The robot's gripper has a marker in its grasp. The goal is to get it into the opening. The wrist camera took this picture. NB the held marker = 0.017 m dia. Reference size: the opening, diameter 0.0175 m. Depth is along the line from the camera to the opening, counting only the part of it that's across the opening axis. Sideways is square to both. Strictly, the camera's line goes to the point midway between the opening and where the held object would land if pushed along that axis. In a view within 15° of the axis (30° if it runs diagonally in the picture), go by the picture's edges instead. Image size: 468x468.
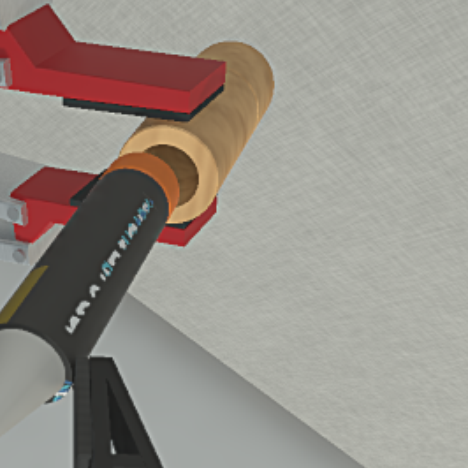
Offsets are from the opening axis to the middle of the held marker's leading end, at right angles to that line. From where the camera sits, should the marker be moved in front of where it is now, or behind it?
behind
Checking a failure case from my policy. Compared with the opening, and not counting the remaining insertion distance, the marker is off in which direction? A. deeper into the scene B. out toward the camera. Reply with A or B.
B
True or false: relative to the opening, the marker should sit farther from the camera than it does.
True
